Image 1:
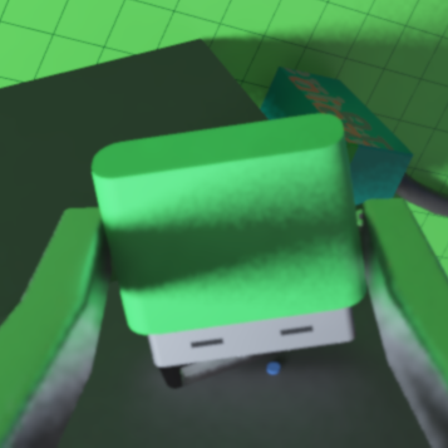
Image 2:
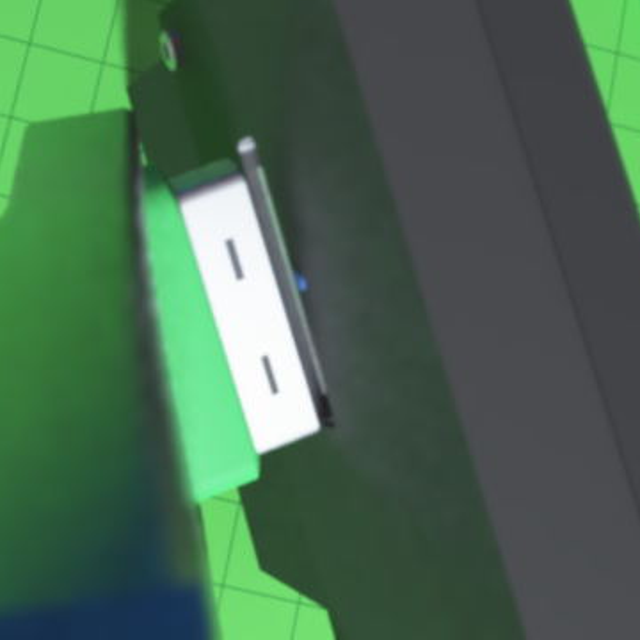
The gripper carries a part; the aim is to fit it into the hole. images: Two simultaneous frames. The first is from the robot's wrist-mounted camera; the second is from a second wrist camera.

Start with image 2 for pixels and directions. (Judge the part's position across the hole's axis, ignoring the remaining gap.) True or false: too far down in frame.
True
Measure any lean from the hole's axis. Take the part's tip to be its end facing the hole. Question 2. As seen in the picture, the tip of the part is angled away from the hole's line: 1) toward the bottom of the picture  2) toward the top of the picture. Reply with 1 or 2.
2
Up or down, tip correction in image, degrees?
Down 4.4°
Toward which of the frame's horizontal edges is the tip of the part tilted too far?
Toward the top edge
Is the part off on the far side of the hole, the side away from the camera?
No
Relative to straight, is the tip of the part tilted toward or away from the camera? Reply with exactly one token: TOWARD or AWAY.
TOWARD
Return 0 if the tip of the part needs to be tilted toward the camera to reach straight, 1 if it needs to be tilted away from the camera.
1
